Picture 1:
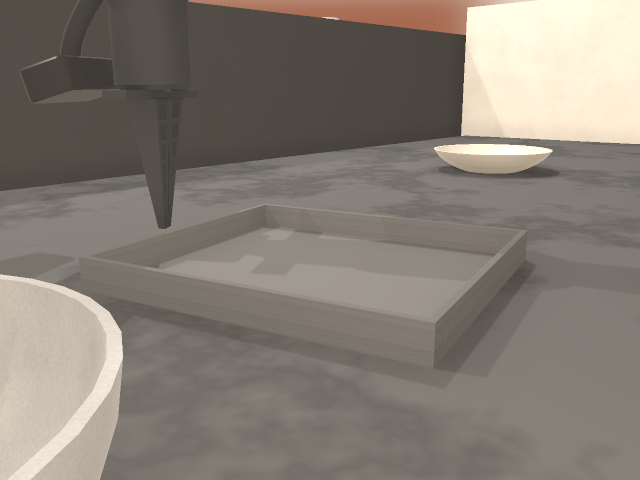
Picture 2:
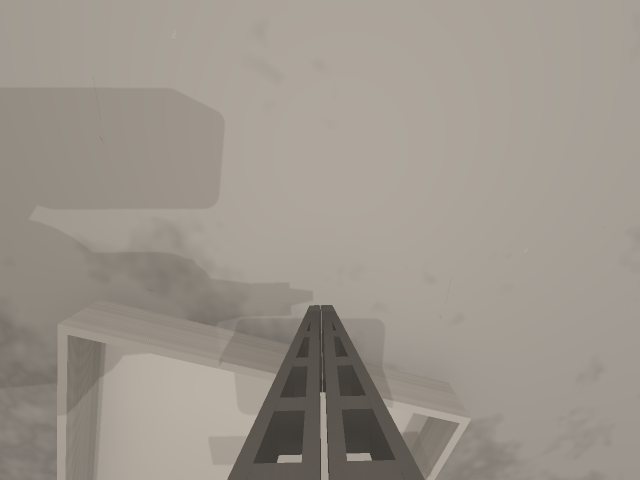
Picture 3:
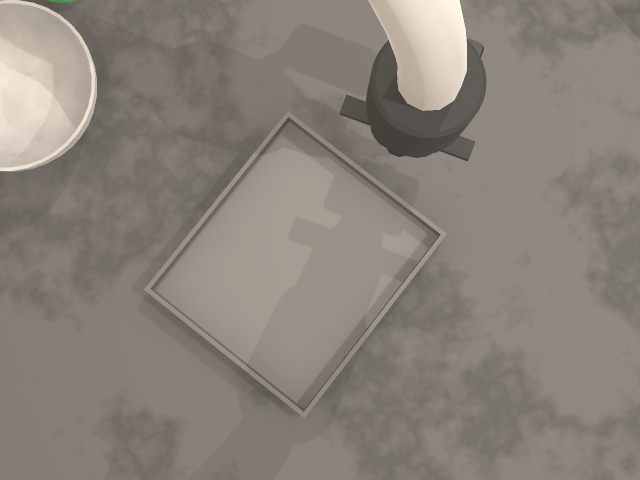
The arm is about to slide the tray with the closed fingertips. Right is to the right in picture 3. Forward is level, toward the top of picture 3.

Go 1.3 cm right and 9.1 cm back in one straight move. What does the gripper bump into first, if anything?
The tray
